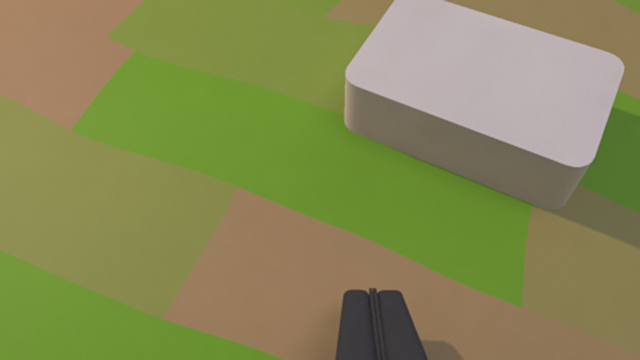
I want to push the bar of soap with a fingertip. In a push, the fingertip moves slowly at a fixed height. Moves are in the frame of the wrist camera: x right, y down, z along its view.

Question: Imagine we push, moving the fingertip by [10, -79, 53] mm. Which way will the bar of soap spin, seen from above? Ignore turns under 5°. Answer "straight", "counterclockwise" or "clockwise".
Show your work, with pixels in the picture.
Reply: The push goes from [372, 301] to [385, 49].
In the picture, it goes mostly up.
The center of mass is at [476, 93].
The push's line passes left of the center of mass.
Pushing up, left of the center of mass, turns it clockwise.
Answer: clockwise
